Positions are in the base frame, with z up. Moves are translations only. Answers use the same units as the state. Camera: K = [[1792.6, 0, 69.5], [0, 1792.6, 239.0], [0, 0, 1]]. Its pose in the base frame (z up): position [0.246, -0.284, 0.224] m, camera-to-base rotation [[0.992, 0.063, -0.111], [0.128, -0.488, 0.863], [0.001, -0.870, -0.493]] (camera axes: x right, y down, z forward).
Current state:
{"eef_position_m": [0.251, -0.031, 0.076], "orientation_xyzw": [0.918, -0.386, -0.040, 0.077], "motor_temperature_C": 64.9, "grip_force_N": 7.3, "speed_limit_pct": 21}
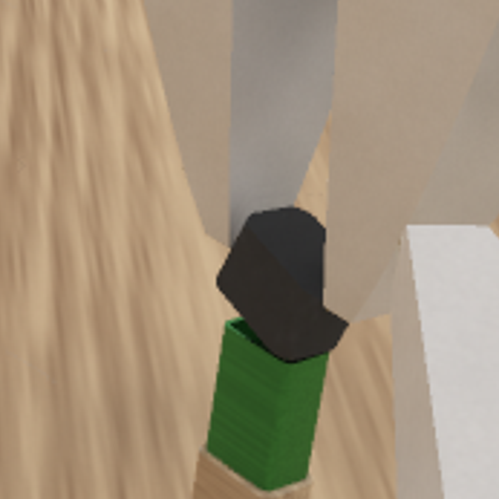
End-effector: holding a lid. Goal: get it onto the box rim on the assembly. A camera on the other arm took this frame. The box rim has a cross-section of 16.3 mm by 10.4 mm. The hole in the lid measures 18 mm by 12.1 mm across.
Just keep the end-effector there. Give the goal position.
[0.251, -0.031, 0.076]

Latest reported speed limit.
21%
